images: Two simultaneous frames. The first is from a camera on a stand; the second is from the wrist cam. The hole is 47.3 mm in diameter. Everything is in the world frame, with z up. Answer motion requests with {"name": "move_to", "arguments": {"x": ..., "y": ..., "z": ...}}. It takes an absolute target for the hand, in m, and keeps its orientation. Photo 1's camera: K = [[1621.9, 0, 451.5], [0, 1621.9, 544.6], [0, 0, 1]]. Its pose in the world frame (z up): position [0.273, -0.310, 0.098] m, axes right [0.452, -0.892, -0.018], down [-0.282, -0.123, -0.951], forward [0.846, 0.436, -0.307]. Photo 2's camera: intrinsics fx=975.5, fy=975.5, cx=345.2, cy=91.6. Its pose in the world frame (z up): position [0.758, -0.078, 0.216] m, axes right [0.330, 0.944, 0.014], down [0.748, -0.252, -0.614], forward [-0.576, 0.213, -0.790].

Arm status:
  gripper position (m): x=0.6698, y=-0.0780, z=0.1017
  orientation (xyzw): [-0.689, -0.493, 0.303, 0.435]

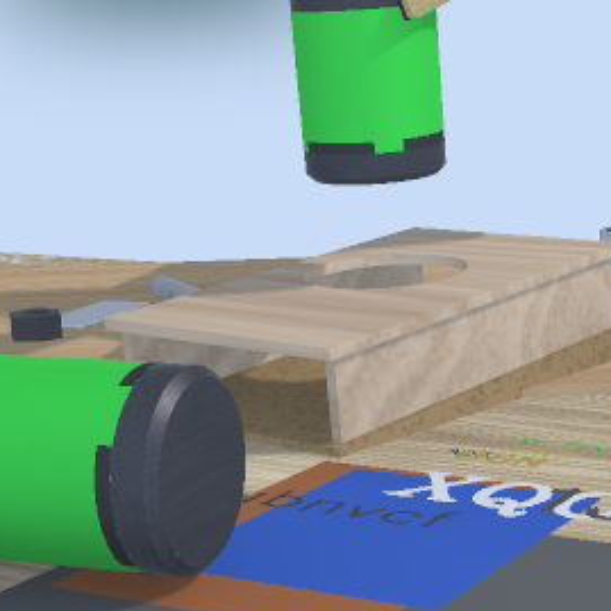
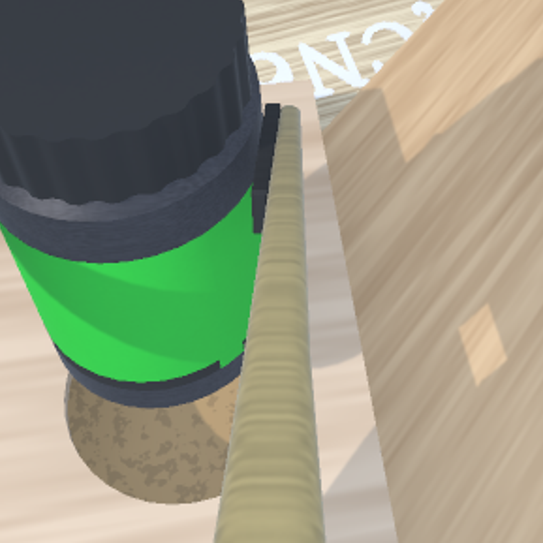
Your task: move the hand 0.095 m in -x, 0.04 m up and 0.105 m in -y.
{"name": "move_to", "arguments": {"x": 0.5748, "y": -0.1830, "z": 0.1417}}
